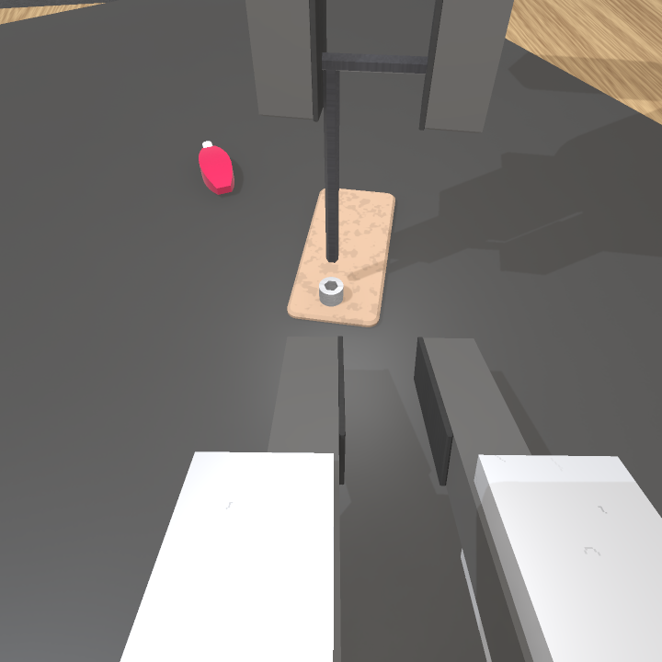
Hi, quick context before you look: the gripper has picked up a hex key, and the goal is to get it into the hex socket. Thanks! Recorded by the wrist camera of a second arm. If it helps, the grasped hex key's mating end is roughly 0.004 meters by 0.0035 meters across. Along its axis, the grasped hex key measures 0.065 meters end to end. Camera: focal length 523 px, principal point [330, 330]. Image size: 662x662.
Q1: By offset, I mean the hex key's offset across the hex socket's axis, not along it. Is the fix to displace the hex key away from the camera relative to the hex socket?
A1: No
